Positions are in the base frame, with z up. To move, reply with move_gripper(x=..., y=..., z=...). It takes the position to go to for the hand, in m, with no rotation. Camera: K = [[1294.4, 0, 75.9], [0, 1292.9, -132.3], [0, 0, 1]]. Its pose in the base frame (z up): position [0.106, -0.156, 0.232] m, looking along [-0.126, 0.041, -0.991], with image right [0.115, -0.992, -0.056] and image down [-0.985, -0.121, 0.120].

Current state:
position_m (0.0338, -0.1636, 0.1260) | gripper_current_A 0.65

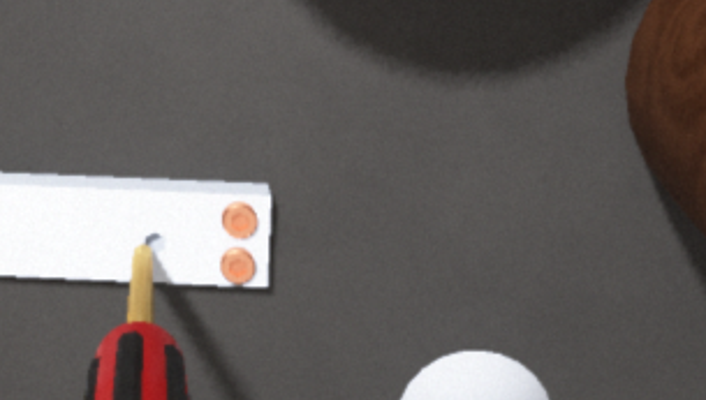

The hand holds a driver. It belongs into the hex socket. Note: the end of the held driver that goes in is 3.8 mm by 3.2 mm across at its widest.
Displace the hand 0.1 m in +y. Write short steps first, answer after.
Now at (0.0338, -0.1636, 0.1260)
Move by (0.0000, 0.1000, 0.0000)
x: 0.0338 + 0.0000 = 0.0338
y: -0.1636 + 0.1000 = -0.0636
z: 0.1260 + 0.0000 = 0.1260
Answer: move_gripper(x=0.0338, y=-0.0636, z=0.1260)
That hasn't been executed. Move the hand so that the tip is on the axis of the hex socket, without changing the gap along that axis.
move_gripper(x=0.0347, y=-0.1658, z=0.1260)
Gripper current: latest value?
0.65 A
